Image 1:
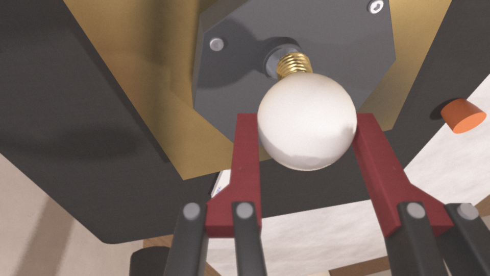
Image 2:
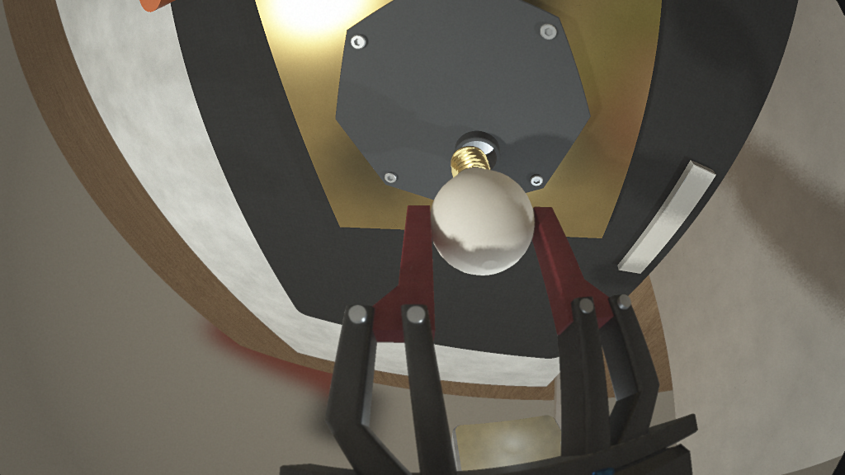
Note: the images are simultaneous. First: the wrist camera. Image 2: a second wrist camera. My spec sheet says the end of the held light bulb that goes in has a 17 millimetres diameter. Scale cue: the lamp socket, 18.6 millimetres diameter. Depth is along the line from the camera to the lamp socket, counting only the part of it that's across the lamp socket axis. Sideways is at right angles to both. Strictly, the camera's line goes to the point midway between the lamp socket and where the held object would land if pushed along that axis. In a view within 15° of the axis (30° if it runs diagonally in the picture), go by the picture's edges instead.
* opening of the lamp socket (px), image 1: [283, 64]
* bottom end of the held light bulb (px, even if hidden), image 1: [292, 66]
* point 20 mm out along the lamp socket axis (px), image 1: [296, 89]
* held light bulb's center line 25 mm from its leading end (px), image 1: [299, 98]
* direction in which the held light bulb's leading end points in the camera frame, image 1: [0.00, -0.76, 0.65]
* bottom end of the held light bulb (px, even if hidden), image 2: [468, 160]
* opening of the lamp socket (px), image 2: [477, 158]
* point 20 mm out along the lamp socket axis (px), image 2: [475, 184]
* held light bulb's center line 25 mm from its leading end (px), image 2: [476, 196]
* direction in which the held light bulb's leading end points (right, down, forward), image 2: [0.00, -0.76, 0.65]
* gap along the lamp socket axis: 2.5 mm
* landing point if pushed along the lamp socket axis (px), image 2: [468, 157]
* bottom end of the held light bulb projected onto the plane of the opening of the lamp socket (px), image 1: [291, 63]
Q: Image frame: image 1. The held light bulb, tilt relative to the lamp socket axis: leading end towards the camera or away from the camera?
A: away
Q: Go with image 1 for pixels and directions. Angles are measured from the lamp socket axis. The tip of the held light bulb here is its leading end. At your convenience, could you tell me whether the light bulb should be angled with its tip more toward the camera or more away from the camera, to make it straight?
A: Toward
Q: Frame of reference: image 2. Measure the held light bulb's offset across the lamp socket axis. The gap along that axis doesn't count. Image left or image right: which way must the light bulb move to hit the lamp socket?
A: Image right
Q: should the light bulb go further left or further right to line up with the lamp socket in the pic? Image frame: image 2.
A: further right
